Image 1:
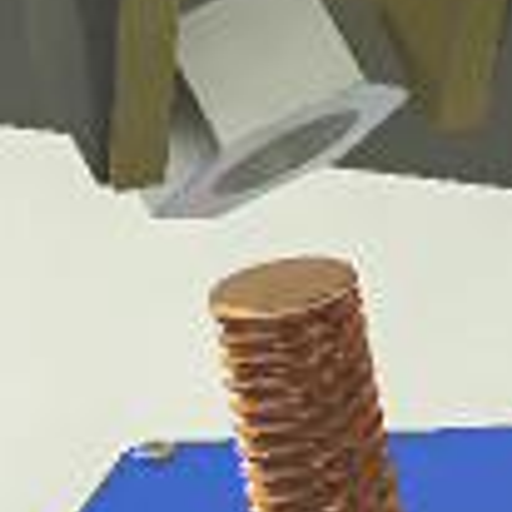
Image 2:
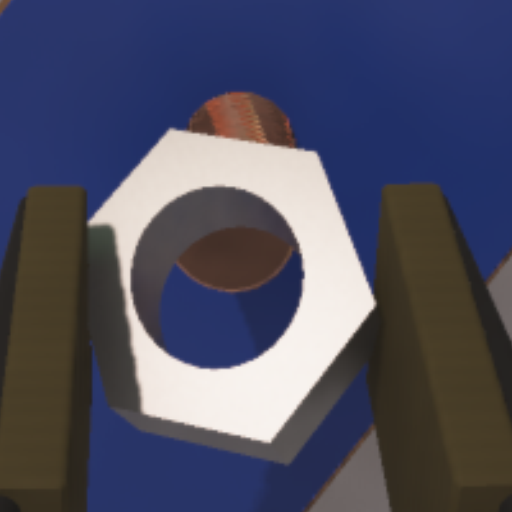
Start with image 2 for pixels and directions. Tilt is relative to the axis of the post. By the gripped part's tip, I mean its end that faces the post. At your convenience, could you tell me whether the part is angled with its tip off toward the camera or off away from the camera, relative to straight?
Away
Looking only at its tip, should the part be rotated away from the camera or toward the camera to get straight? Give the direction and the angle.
Toward the camera, 32.0°
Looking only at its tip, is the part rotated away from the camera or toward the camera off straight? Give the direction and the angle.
Away from the camera, 32.0°
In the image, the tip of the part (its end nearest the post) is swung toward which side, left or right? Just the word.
right
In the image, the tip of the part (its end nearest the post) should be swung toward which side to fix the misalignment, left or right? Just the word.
left
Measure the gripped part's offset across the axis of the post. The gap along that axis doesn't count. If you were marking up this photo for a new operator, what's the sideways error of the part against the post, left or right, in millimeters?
Right, 2.1 mm
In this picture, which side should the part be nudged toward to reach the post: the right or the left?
It should be nudged toward the left.
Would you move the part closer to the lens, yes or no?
Yes
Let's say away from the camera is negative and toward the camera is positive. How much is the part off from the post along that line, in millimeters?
-3.9 mm
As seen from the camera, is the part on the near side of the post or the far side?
far
